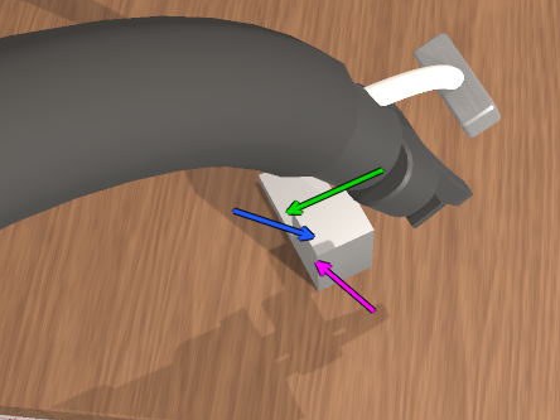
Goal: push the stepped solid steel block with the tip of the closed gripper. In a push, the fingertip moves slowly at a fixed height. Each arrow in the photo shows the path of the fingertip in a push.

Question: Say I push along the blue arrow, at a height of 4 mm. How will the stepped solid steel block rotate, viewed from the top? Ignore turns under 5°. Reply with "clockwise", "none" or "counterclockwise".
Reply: clockwise
